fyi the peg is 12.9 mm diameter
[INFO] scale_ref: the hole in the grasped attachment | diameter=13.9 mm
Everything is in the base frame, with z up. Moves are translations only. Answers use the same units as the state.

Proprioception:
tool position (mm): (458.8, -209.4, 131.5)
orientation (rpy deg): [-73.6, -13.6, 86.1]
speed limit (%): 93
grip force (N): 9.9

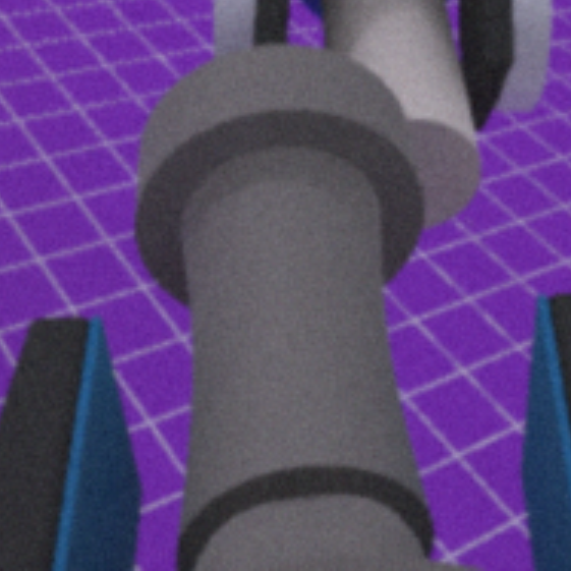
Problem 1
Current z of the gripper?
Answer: 131.5 mm
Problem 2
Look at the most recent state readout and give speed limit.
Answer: 93%
